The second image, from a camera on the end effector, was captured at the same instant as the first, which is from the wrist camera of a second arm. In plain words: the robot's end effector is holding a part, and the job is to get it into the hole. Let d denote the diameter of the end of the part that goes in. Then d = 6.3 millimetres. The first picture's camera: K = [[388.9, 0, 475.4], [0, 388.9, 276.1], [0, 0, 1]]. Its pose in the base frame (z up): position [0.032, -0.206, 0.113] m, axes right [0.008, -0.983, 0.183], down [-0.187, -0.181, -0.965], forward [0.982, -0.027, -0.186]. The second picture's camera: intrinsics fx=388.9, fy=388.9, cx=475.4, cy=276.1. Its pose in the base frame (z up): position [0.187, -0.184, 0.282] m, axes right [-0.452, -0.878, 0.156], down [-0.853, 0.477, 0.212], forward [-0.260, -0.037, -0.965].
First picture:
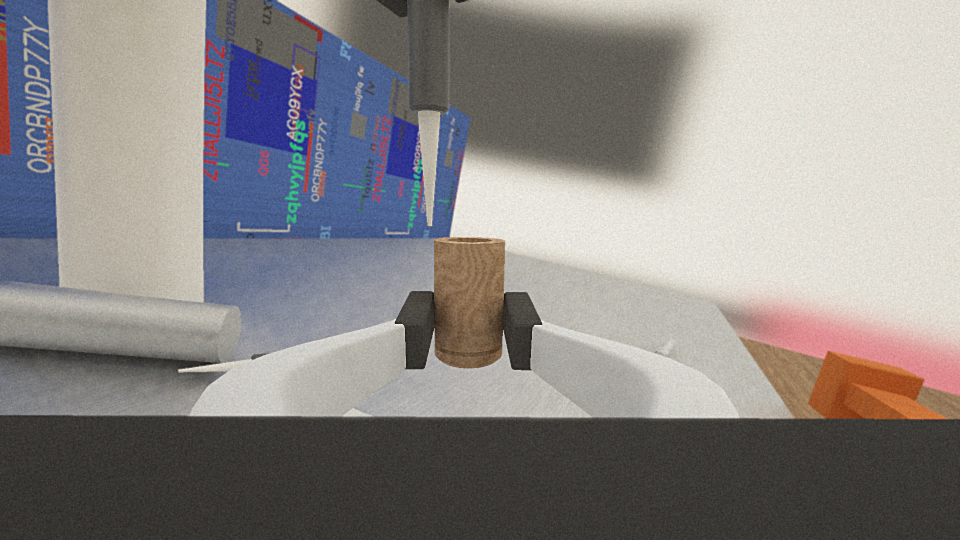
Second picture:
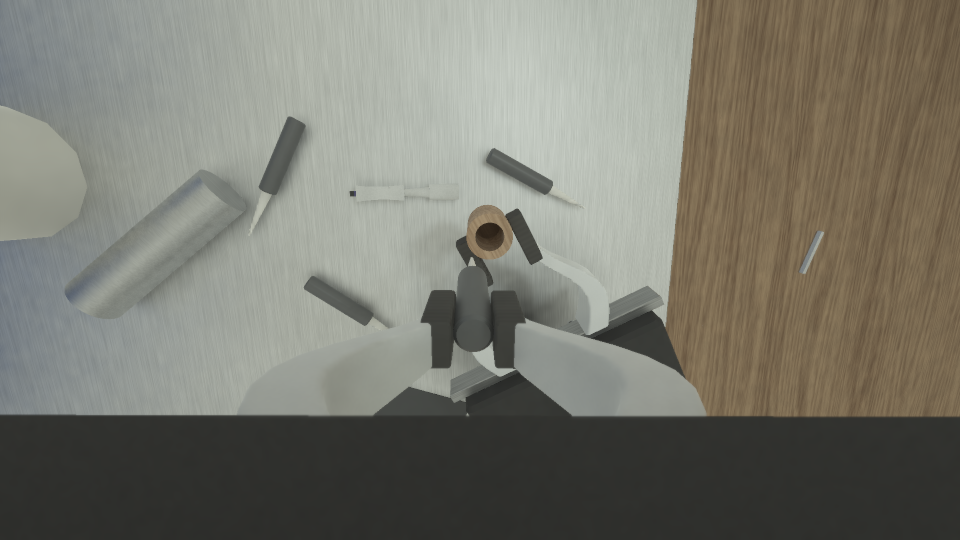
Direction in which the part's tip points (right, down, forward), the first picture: [-0.02, 0.98, 0.20]
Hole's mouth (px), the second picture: [489, 237]
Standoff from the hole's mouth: 4.5 mm
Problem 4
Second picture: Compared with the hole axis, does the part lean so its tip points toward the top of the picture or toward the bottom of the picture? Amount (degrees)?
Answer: 1° up
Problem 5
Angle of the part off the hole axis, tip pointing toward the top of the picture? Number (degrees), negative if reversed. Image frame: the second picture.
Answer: 1
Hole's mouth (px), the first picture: [469, 240]
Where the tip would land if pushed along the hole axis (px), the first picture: [429, 240]
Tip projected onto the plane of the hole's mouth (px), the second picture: [471, 256]
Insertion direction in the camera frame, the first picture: [-0.01, 0.98, 0.19]
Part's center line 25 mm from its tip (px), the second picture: [472, 274]
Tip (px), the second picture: [471, 258]
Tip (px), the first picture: [429, 225]
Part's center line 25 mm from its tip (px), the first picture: [429, 136]
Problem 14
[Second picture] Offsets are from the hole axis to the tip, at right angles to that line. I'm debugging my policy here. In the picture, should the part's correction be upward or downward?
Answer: Upward
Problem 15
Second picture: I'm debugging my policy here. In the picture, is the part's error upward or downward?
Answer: Downward
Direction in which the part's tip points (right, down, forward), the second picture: [-0.02, -0.30, 0.95]
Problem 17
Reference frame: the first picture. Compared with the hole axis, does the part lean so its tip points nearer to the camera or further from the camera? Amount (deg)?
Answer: 1° further
